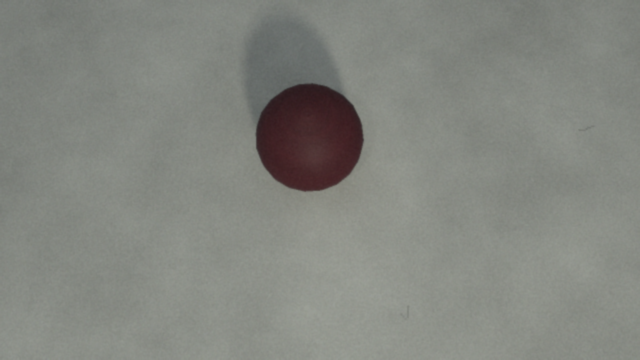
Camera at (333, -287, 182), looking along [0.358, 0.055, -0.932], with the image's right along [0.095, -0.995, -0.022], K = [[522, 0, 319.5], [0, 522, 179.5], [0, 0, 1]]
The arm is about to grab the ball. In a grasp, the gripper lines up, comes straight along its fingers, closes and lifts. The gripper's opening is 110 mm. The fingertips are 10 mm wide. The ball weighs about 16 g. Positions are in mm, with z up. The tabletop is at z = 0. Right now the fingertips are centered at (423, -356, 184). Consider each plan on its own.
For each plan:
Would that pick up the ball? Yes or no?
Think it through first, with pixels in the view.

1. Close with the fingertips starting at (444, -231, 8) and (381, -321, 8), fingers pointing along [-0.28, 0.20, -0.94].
Open fingertips: (215, 66) and (446, 243)
Their height above the table: 8 mm
Way in: clear.
The fingers overlap it by 27 mm from their tips.
Width at the pads: 36 mm
Once gripped, the pads press on it about 10° from head-on.
Weight: about 16 g
Center of mass: (309, 138)
The pads can hold that.
Answer: Yes

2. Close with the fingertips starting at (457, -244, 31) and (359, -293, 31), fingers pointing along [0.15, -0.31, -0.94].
Open fingertips: (241, 2) and (362, 290)
Their height above the table: 31 mm
Way in: clear.
The fingers overlap it by 5 mm from their tips.
They meet a corner or a slope.
That's too steep for friction to hold.
Answer: No

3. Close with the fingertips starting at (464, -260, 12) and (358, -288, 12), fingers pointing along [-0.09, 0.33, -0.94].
Open fingertips: (292, 21) and (341, 300)
Their height above the table: 12 mm
Way in: clear.
The fingers overlap it by 24 mm from their tips.
Width at the pads: 36 mm
Once gripped, the pads press on it head-on.
Weight: about 16 g
Center of mass: (309, 138)
The pads can hold that.
Answer: Yes
